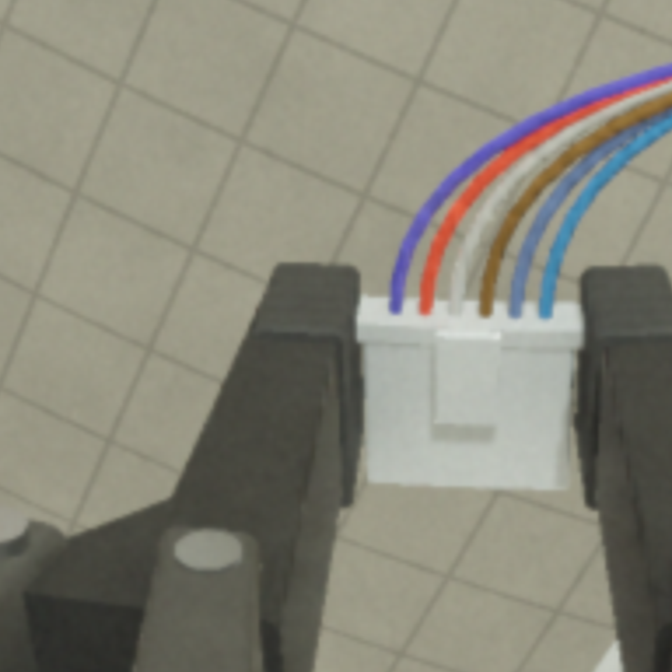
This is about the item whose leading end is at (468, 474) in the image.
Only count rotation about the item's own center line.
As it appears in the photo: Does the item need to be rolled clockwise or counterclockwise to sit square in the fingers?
Counterclockwise

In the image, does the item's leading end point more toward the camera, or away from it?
Away

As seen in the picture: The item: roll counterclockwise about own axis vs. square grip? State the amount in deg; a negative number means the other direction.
-3

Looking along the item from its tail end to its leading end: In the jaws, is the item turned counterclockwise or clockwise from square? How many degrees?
3 degrees clockwise
